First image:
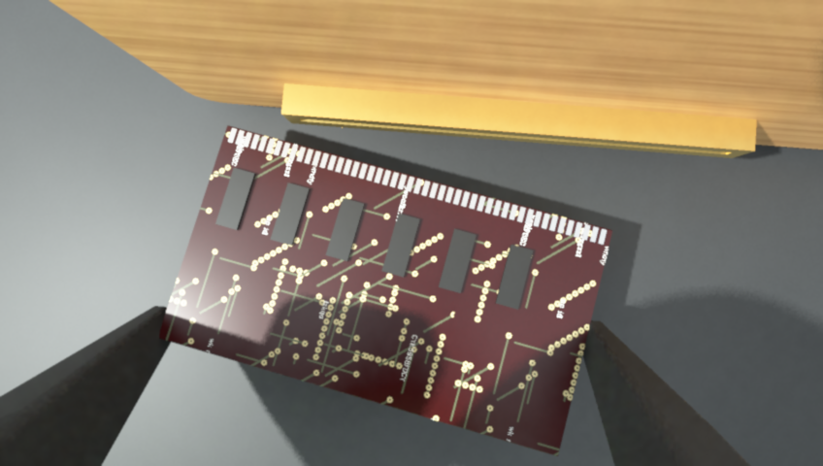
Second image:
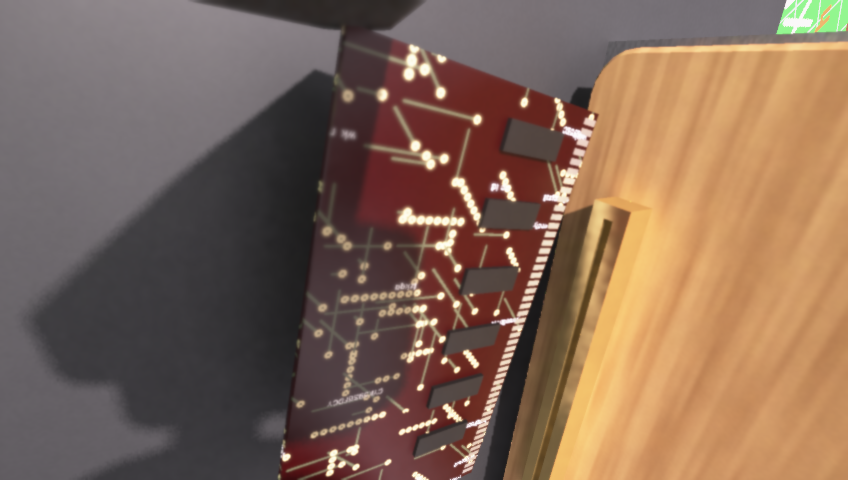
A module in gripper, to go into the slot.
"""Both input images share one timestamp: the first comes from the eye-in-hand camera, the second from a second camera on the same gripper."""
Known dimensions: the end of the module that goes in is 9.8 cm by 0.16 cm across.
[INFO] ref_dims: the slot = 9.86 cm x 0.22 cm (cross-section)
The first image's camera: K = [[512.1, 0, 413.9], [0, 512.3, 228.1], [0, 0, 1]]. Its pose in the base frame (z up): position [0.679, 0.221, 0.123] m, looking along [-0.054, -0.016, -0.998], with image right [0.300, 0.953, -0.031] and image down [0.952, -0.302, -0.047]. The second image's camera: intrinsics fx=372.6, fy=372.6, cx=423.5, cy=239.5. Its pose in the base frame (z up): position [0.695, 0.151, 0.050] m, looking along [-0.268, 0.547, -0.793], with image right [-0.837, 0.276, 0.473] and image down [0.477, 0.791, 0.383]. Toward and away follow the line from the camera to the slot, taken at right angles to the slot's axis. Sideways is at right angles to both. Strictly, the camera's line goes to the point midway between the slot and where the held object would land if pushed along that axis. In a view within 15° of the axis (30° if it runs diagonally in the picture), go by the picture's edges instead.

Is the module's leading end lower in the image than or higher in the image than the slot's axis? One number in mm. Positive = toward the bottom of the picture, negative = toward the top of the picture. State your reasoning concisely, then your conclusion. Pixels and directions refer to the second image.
Leading end at (522, 321), slot at (558, 396)
Gap along the axis ≈ 10.1 mm
Pushed straight in, it lands at (552, 311)
Its miss has a component of 80.9 px toward the top of the picture
Scale that way ≈ 4.2 px/mm
Offset = 80.9 / 4.2 = 19.3 mm
Answer: -19.3
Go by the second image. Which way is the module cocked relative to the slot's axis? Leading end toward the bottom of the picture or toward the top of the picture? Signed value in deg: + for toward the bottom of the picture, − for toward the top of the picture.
3
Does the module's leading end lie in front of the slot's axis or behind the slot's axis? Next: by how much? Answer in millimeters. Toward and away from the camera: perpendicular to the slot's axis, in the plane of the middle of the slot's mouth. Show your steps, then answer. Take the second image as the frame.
The second image: leading end at (522, 321), slot at (558, 396)
The first image: leading end at (416, 177), slot at (511, 136)
Let g be the gap along the axis, d the offset away from the second image's camera, and s the offset downward in the second image
s ≈ -19.3 mm
In the second image it looks -1.0 mm out along the axis: 0.78 g + 0.62 d + 0.07 s = -1.0
In the first image it looks -22.2 mm across the axis (right is positive): 0.7 d + 0.71 s = -22.2
Solving: g = 10.1 mm, d = -12.1 mm
Answer: 12.1 mm in front
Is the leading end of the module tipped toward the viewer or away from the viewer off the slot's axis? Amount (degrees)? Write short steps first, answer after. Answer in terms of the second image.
If it were straight, the module would be seen about 51° from end-on
It's seen about 41° from end-on
Its tail end leans 51 - 41 = 10° toward the viewer, so its leading end points away from the viewer
Answer: 10° away
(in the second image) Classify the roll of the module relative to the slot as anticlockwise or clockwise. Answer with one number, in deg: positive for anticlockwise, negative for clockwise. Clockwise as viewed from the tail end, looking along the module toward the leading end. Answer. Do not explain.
0
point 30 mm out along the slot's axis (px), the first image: (500, 266)
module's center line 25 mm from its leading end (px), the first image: (388, 275)
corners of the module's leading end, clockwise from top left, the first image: (237, 127), (602, 227), (600, 228), (239, 129)
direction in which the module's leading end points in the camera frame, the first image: [0.27, -0.96, 0.10]
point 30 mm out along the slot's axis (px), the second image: (463, 440)
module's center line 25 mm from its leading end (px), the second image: (441, 335)
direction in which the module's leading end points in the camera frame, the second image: [0.82, 0.01, 0.57]
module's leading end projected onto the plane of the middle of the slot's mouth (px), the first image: (419, 137)
